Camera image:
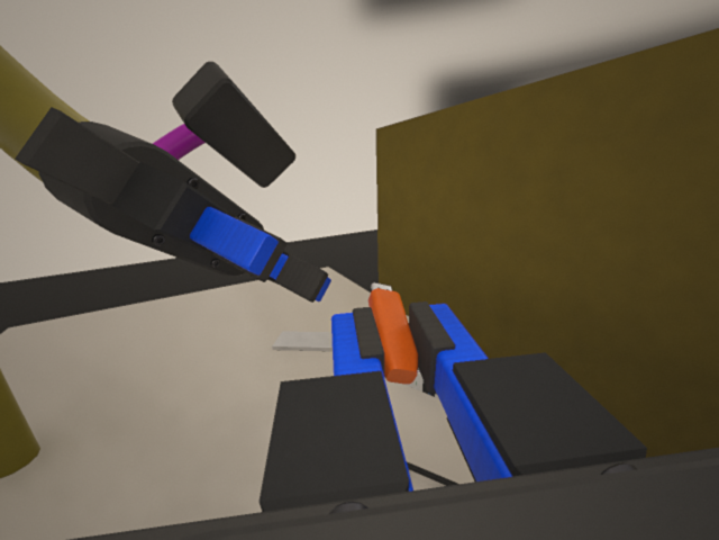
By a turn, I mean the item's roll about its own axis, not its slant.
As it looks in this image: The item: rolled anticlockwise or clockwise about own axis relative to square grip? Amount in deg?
19° clockwise
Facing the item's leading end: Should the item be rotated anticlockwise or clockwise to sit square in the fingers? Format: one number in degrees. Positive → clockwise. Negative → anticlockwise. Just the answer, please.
+19
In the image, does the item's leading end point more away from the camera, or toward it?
Away
